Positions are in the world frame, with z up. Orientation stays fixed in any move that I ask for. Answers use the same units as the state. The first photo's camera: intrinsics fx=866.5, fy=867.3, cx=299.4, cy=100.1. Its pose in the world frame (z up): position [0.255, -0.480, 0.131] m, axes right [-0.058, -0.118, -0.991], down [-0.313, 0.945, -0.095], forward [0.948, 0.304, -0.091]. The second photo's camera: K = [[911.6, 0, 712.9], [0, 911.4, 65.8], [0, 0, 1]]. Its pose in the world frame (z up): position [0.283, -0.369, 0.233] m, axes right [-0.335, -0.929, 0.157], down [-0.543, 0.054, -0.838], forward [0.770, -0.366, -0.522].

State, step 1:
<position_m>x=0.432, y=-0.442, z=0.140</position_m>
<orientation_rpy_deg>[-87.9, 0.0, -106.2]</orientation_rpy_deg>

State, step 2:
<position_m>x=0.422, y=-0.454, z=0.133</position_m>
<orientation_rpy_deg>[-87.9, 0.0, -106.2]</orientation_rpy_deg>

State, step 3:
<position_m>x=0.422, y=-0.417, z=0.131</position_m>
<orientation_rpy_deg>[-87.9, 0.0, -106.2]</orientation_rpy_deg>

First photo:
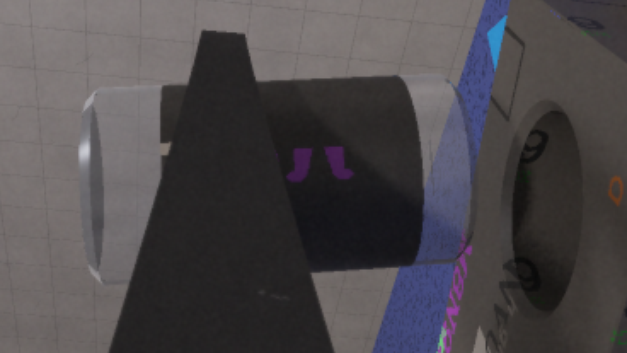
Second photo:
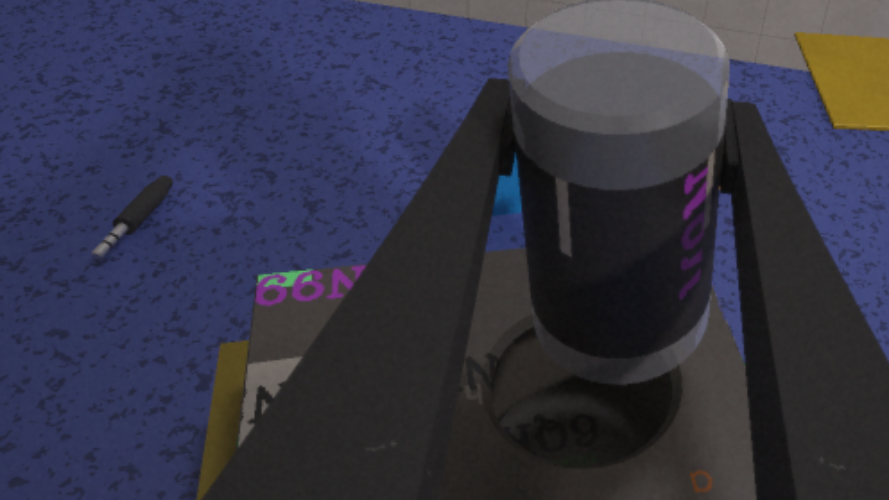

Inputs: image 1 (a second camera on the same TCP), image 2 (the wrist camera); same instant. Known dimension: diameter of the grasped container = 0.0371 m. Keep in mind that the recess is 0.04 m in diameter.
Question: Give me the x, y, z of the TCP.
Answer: x=0.422, y=-0.417, z=0.131

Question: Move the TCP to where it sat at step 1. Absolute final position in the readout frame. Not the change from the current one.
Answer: x=0.432, y=-0.442, z=0.140
